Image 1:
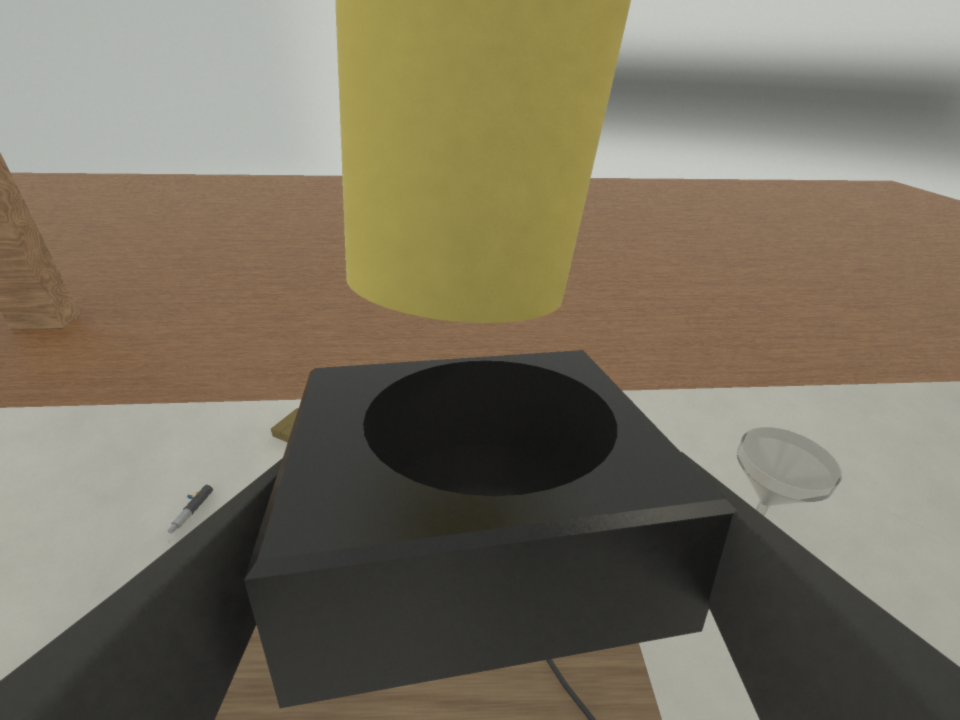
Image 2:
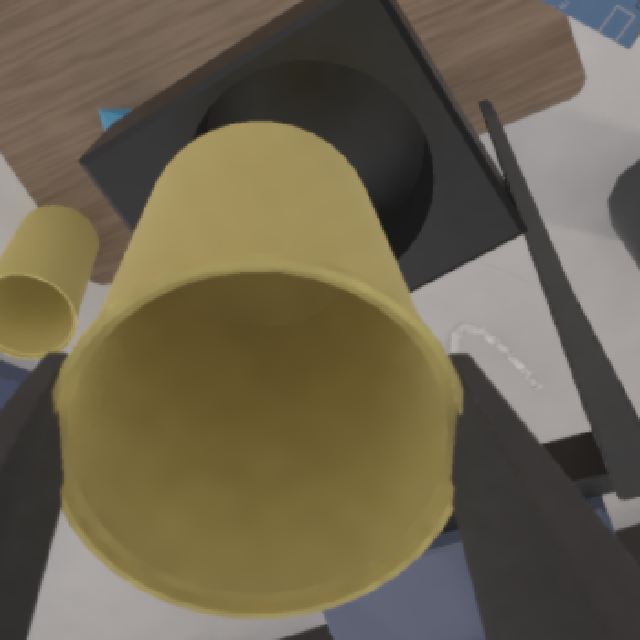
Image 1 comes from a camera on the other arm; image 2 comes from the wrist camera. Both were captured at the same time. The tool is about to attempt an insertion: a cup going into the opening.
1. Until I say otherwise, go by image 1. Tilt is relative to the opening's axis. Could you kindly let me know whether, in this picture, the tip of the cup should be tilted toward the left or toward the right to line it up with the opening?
The tip should be tilted toward the right.
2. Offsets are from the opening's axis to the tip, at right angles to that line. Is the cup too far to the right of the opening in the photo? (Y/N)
N
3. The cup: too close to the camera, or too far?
Too far
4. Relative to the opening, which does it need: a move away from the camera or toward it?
toward
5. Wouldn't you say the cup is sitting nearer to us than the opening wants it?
No
